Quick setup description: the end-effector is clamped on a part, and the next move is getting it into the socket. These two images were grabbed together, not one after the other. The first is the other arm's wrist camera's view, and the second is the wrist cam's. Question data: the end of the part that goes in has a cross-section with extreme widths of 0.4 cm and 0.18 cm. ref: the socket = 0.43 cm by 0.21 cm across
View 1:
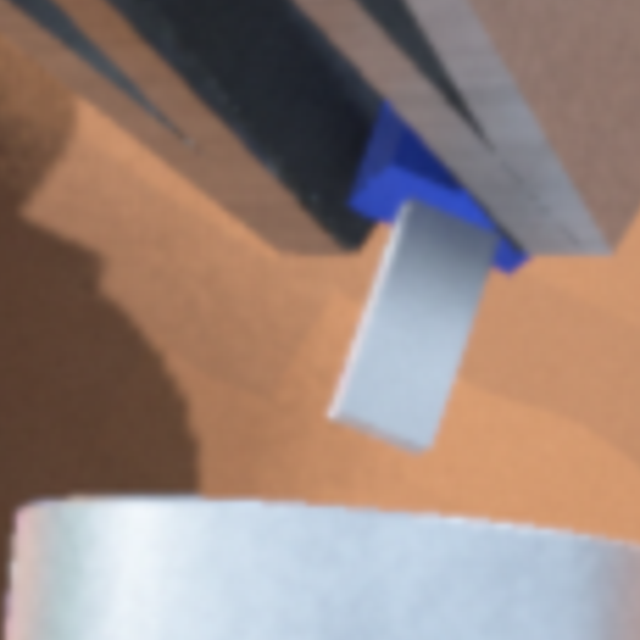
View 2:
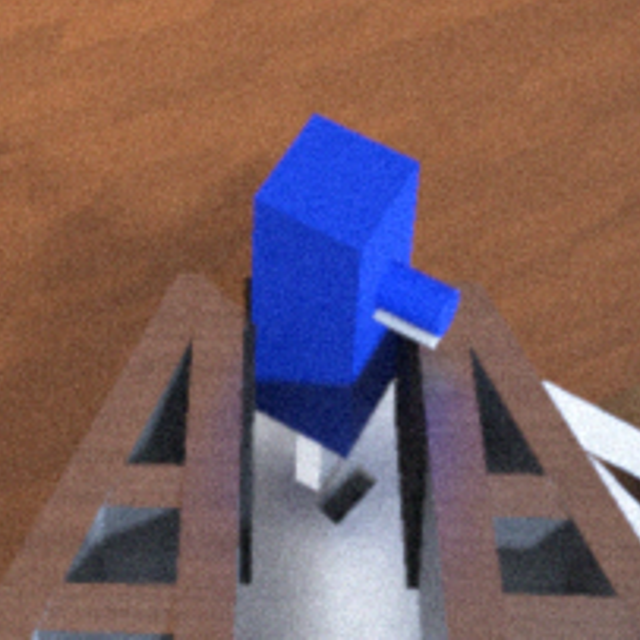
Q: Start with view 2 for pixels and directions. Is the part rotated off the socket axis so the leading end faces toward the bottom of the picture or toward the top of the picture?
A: down
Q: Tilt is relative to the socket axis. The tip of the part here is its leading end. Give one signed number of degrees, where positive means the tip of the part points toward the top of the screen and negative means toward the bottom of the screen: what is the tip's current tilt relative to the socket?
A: -16
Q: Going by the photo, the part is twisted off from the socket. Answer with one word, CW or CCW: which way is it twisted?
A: CCW
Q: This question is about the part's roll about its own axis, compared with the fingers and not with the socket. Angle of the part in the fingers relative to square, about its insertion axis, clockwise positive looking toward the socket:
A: +29°
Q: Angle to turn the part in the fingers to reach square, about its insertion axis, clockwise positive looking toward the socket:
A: -29°
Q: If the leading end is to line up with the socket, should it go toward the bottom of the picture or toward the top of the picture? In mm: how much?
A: down, 1 mm
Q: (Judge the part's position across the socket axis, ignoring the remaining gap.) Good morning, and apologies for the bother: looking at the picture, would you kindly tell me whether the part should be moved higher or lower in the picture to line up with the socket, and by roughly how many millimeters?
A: Lower, by 1 mm
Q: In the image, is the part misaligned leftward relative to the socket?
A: Yes
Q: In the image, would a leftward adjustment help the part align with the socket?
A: No
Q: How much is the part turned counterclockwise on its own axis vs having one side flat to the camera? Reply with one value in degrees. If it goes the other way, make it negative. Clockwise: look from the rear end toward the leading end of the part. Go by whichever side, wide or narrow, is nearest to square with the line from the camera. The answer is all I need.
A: -26
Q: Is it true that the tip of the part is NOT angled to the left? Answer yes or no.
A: no
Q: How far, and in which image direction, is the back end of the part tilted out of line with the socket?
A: 4° to the right
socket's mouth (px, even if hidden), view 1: (381, 544)
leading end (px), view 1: (378, 433)
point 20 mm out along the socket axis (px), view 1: (413, 42)
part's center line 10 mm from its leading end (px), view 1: (456, 206)
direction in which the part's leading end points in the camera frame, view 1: [-0.34, 0.84, -0.42]
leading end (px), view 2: (320, 463)
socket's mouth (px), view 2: (346, 493)
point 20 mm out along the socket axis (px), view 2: (337, 420)
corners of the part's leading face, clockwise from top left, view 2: (323, 434), (345, 446), (318, 492), (295, 479)
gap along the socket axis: 4 mm
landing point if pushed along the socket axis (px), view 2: (323, 478)
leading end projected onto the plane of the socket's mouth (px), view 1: (371, 548)
